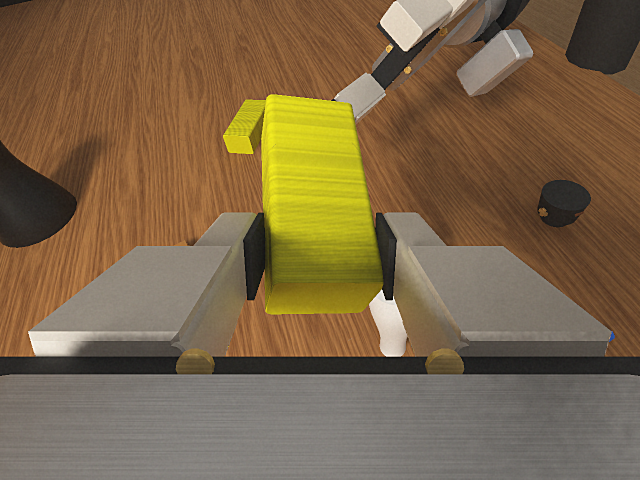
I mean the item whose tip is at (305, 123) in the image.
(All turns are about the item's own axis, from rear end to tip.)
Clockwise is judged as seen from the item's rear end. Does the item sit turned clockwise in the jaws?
Yes

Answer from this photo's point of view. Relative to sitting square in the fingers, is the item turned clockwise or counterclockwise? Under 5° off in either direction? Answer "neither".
Clockwise

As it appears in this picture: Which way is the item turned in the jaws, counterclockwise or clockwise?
Clockwise
